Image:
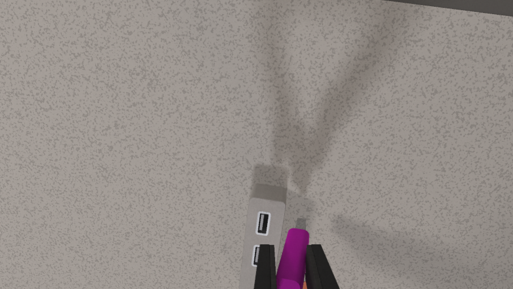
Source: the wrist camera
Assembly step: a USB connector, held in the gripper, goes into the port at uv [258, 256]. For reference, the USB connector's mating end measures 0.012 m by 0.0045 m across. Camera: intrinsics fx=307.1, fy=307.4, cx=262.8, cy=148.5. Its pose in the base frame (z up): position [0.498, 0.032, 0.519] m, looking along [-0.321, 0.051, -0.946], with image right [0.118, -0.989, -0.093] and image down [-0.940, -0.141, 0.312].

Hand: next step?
Tilt the USB connector's tail end 8° right and 4° toward the camera, pivoting on its tip. Turn it 7° clockwise, as seen from its tail end. Shift the USB connector 0.022 m left and 0.023 m away from the camera. Then guide it straight in.
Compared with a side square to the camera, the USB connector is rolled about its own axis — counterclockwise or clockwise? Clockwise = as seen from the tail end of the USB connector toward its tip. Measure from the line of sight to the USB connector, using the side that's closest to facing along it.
Counterclockwise
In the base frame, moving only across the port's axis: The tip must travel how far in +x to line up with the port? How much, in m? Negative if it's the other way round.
-0.025
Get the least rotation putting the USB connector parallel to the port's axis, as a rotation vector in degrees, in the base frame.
[8, 4, 0]
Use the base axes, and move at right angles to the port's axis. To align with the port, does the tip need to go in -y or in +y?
+y
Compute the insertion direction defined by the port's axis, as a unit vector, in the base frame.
[0.00, 0.00, -1.00]
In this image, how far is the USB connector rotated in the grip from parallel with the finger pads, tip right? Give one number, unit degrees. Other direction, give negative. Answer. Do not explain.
14
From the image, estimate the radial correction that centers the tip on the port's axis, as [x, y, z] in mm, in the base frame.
[-24.9, 20.3, 0.0]
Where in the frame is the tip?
[301, 227]
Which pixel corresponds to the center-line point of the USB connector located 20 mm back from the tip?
[296, 253]
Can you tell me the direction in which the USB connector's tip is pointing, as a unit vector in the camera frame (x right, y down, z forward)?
[0.24, -0.36, 0.90]
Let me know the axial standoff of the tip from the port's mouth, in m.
0.004 m
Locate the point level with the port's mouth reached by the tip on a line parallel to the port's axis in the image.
[301, 223]
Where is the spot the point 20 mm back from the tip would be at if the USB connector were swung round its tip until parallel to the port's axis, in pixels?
[302, 251]
